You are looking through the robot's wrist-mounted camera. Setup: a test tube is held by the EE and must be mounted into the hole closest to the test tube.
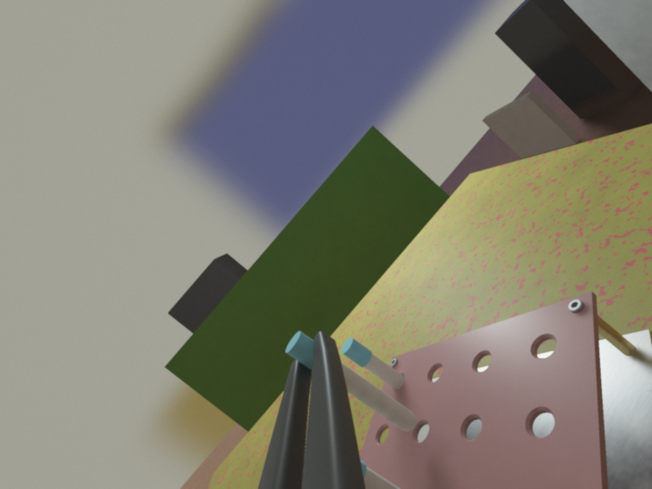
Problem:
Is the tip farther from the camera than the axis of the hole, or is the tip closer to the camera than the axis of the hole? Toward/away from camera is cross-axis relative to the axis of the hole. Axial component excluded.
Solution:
Closer
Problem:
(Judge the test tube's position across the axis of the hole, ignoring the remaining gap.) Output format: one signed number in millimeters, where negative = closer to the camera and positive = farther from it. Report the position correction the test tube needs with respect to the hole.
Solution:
4
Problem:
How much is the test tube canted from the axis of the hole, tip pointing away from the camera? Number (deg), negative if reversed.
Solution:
0
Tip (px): (414, 425)
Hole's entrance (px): (420, 431)
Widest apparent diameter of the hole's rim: 21 px
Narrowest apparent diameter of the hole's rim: 12 px
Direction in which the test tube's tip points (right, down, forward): [0.79, 0.60, 0.15]
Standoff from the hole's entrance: 7 mm
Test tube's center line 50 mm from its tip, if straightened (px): (323, 362)
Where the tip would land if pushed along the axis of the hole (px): (426, 433)
